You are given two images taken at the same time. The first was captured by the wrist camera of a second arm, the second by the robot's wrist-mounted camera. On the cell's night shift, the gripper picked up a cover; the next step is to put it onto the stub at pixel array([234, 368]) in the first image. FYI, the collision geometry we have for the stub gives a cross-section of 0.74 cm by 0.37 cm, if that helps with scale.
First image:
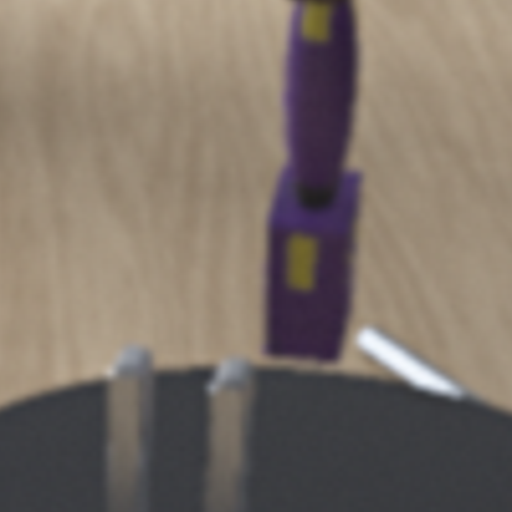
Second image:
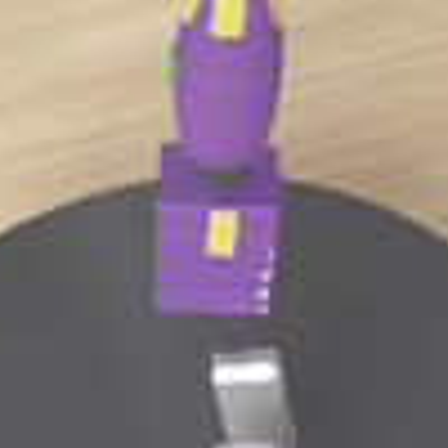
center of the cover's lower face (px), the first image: (308, 330)
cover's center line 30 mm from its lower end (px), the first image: (320, 92)
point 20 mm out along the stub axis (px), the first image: (244, 201)
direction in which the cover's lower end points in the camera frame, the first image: [-0.02, 0.70, 0.71]
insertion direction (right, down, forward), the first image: [-0.06, 0.83, 0.56]
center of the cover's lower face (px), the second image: (211, 282)
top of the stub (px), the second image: (244, 359)
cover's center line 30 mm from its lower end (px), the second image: (226, 82)
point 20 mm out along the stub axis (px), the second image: (218, 238)
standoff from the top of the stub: 4 mm
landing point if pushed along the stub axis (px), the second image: (217, 305)
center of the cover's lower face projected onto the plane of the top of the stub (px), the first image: (305, 364)

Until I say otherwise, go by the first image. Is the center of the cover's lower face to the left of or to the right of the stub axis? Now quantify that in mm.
right, 8 mm

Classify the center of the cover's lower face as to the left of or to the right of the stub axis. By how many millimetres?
right, 8 mm

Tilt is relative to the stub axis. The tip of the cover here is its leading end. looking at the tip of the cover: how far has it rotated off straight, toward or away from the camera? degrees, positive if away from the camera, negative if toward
+11°

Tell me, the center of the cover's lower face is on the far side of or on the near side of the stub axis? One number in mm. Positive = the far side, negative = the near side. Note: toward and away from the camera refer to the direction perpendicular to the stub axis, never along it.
2

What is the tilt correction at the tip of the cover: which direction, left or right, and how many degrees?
Left, 2°

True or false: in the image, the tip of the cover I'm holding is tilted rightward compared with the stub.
True
